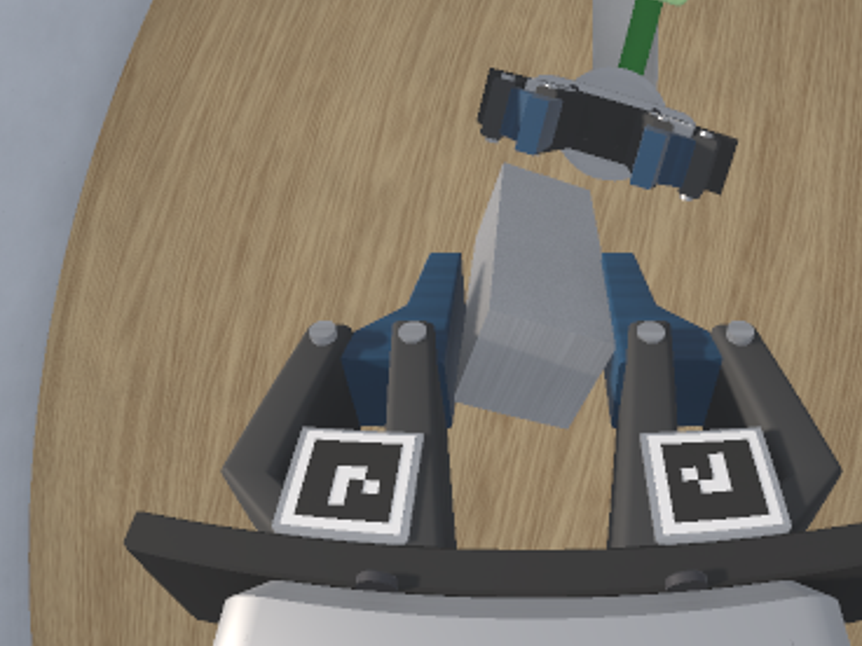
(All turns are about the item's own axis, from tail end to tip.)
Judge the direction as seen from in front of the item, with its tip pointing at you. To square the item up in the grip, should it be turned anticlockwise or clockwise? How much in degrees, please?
20° clockwise
